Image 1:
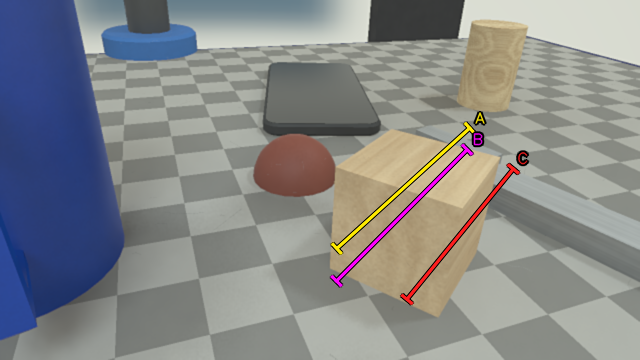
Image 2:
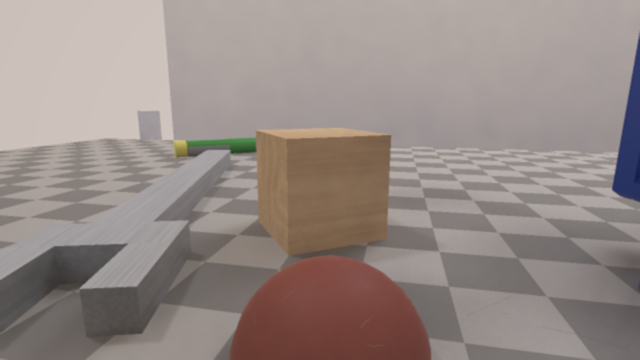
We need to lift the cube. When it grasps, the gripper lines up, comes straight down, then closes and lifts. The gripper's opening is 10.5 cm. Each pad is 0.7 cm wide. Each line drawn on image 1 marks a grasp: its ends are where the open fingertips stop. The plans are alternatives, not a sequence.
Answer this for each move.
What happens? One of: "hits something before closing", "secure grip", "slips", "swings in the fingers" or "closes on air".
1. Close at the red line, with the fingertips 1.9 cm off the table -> secure grip
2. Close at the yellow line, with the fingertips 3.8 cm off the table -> secure grip
